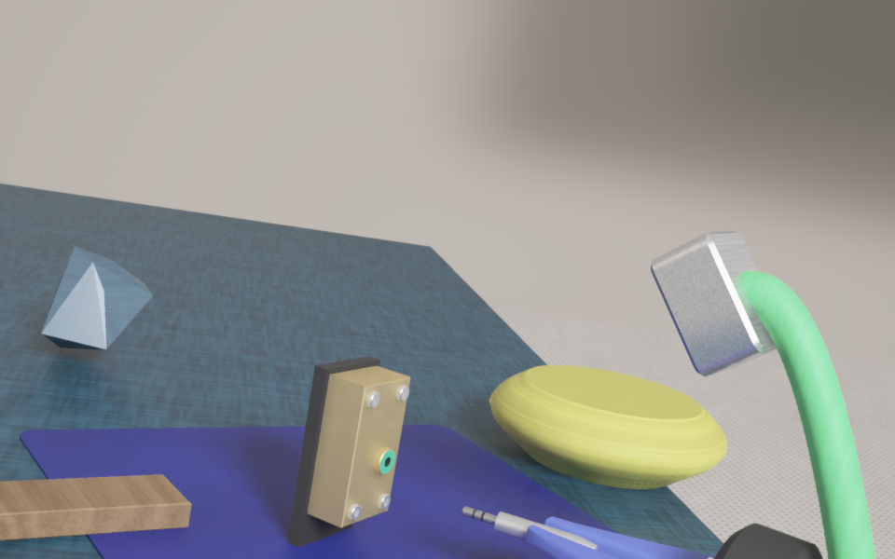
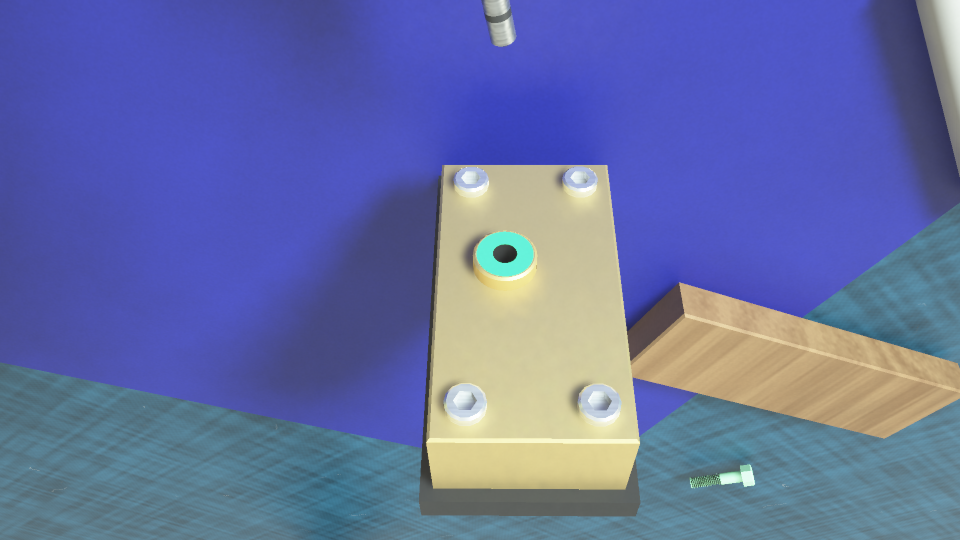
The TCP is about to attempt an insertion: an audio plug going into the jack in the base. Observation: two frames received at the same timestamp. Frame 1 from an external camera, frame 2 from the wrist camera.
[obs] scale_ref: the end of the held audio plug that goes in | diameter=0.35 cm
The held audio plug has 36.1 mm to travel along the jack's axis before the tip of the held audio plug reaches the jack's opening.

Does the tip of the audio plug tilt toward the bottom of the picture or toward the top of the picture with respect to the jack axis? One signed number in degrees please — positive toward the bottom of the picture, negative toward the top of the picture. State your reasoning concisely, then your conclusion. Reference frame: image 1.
Tip at (463, 510)
20 mm back along its center line: (513, 526)
If it were straight, that would be at (509, 528)
The difference has a component of 3.6 px toward the top of the picture
At about 2.78 px/mm, that's 3.6 / 2.78 = 1.3 mm
Its back end leans asin(1.3 / 20) = 4° that way, so its tip points toward the bottom of the picture
Answer: +4

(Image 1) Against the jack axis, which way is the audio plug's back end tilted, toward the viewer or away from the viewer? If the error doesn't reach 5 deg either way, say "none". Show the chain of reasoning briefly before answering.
Tip at (463, 510)
20 mm back along its center line: (513, 526)
If it were straight, that would be at (509, 528)
The difference has a component of 3.9 px away from the viewer
At about 1.12 px/mm, that's 3.9 / 1.12 = 3.5 mm
Its back end leans asin(3.5 / 20) = 10° that way, so its tip points toward the viewer
Answer: Away

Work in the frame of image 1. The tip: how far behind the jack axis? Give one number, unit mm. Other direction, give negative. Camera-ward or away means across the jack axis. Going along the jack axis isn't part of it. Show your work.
Image 1: tip at (463, 510), jack at (387, 462)
Image 2: tip at (504, 41), jack at (505, 253)
Let g be the gap along the axis, d the offset away from image 1's camera, and s the offset downward in image 1
s ≈ 6.7 mm
In image 1 it looks 32.7 mm out along the axis: 0.86 g + 0.51 d = 32.7
In image 2 it looks -0.6 mm across the axis (right is positive): -0.93 d + 0.35 s = -0.6
Solving: g = 36.1 mm, d = 3.2 mm
Answer: +3.2
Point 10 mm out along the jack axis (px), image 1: (408, 470)
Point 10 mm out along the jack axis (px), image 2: (505, 212)
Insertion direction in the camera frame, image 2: [0.01, 0.61, 0.79]
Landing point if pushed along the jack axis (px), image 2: (502, 219)
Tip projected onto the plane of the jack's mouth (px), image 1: (384, 479)
